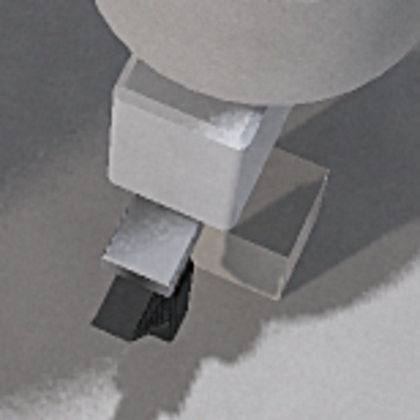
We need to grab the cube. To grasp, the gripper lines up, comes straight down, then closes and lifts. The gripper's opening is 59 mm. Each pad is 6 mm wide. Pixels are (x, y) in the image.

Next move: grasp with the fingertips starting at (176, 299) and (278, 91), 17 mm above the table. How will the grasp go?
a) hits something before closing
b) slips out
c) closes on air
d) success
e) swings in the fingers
d
